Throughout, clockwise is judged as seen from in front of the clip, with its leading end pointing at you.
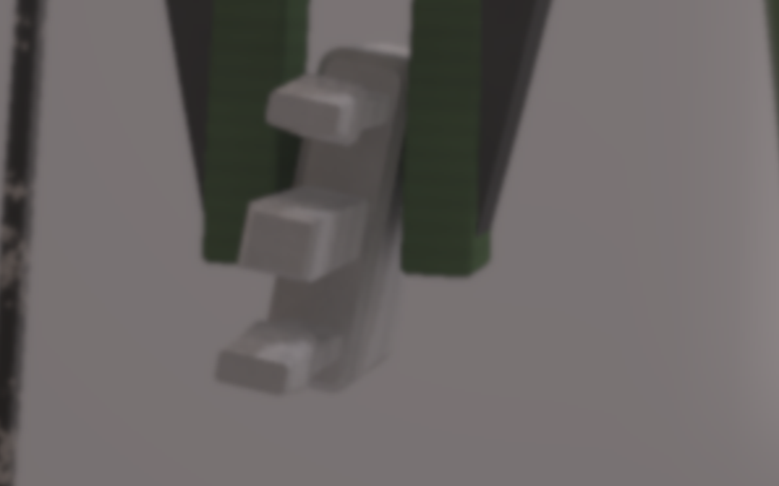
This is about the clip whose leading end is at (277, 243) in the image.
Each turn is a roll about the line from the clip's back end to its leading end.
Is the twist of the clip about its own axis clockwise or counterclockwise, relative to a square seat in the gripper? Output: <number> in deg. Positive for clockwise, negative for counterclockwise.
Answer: 9

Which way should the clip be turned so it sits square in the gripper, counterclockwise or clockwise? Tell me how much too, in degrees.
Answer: 9° counterclockwise

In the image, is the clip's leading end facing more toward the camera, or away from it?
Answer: Toward
